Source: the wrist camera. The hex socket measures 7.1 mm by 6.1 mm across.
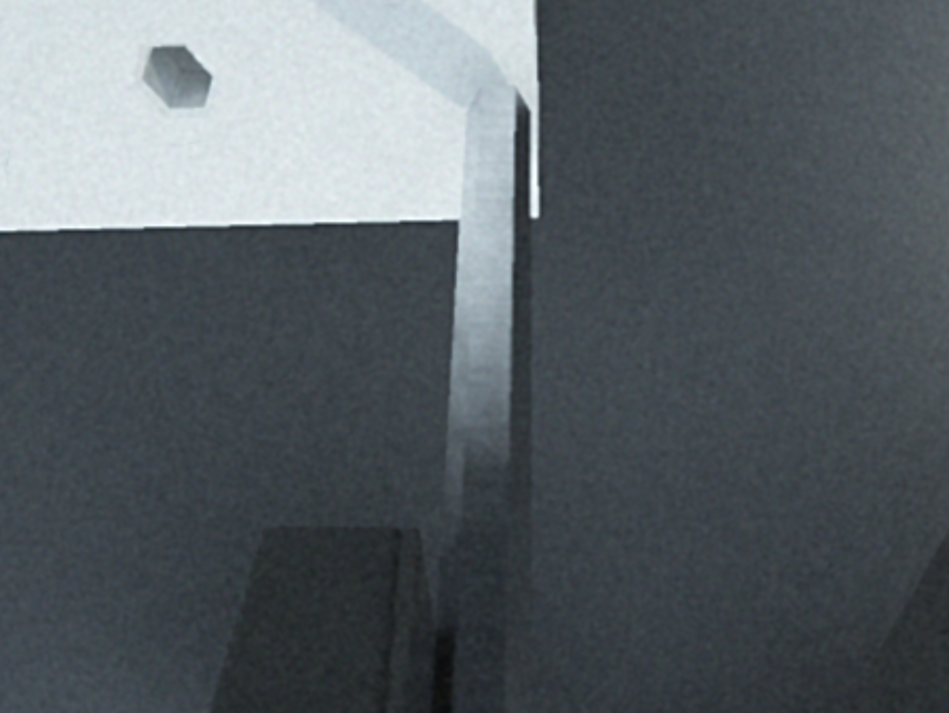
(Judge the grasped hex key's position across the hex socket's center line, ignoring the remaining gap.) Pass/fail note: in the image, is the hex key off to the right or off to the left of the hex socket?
Off to the right
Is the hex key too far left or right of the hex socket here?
right
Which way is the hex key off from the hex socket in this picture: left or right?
right
